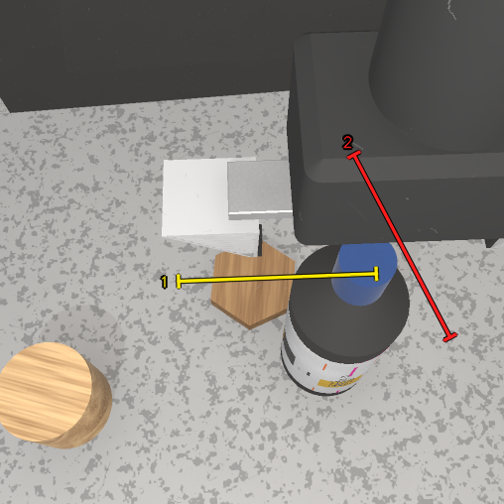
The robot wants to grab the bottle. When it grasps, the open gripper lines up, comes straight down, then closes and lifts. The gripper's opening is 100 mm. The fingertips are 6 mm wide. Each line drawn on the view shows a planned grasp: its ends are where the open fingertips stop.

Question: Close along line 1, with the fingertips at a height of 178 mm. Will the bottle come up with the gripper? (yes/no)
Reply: no
